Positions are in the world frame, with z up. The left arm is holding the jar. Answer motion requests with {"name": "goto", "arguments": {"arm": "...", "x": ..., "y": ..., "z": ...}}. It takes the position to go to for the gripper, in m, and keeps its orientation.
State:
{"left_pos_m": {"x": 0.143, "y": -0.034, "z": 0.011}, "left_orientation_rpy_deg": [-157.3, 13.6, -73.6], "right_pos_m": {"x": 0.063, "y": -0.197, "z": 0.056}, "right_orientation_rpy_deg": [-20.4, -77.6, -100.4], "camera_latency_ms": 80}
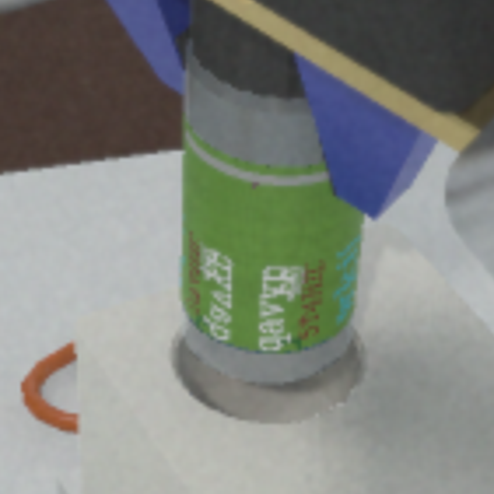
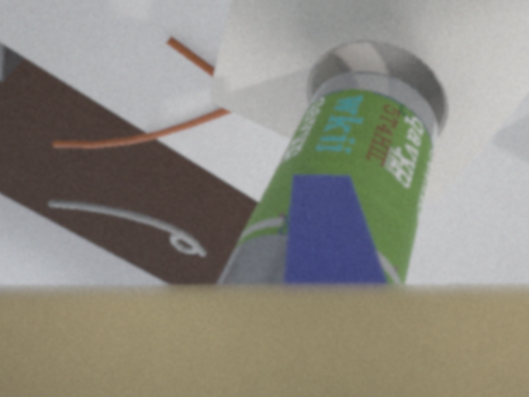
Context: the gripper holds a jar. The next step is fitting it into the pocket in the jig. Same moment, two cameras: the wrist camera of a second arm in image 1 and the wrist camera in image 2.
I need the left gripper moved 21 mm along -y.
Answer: {"name": "goto", "arguments": {"arm": "left", "x": 0.143, "y": -0.055, "z": 0.011}}
